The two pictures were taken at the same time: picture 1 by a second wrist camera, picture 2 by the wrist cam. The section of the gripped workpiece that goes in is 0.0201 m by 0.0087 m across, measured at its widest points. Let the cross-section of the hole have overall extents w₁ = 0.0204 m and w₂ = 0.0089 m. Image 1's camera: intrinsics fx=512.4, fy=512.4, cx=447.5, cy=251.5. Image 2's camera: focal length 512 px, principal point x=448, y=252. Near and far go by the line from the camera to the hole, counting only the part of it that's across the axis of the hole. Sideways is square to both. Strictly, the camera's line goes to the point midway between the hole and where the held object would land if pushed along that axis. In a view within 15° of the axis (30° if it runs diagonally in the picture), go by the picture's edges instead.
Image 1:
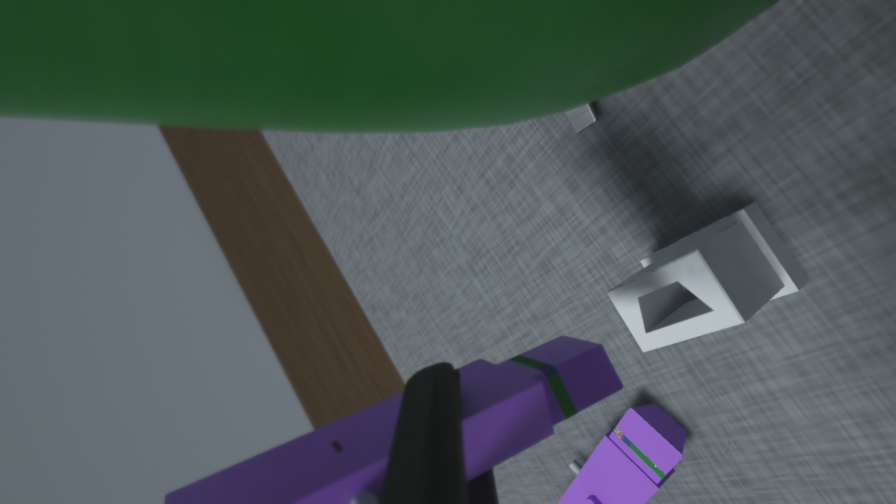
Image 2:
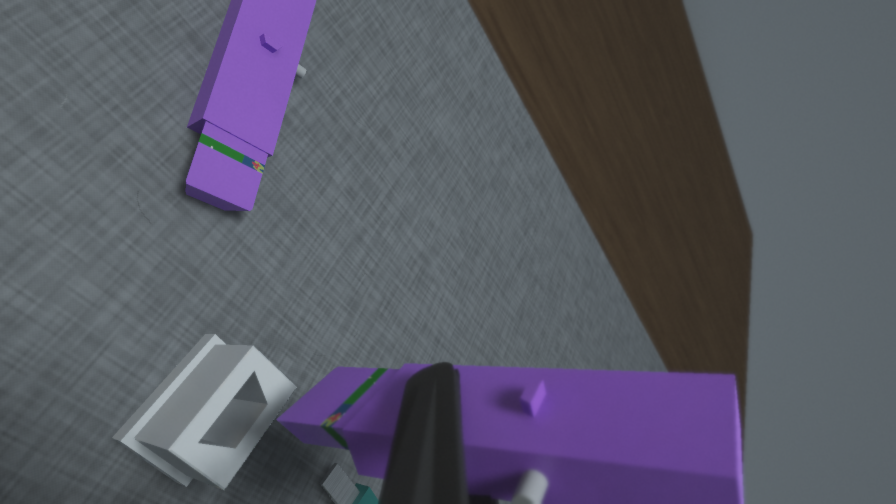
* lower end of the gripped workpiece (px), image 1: x=586, y=357
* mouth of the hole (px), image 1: x=667, y=306
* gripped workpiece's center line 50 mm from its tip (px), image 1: x=373, y=460
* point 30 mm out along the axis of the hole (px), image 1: x=587, y=365
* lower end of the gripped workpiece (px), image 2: x=313, y=407
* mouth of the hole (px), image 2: x=240, y=415
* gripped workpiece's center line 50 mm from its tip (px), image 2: x=524, y=428
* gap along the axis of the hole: 24.8 mm
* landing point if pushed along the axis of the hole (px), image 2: x=254, y=398
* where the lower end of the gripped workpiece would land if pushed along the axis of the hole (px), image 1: x=650, y=311
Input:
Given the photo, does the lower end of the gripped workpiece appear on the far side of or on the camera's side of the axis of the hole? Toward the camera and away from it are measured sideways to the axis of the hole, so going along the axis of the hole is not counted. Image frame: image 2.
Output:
far side
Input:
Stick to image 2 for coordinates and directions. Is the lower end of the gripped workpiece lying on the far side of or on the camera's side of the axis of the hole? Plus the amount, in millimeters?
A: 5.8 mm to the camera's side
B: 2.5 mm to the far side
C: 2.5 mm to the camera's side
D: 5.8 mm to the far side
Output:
B
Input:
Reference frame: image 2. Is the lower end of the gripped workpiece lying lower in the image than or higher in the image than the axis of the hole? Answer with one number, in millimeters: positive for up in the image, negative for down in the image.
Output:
4.4
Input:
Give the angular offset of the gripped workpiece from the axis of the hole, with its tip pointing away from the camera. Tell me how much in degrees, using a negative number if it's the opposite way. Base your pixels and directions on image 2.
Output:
-9.1
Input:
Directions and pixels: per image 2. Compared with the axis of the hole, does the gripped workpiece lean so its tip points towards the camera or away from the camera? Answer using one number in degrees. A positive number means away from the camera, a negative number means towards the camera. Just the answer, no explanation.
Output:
-9.1
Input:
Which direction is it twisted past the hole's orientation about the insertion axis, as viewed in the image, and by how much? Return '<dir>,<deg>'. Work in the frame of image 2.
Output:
clockwise,21.1
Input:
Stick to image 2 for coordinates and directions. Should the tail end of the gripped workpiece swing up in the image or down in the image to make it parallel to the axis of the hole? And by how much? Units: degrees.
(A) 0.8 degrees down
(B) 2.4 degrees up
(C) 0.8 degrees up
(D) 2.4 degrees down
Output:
D
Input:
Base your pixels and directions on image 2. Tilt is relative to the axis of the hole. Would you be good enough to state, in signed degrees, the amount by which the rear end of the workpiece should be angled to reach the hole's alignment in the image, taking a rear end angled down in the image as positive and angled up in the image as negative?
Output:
+2.4°
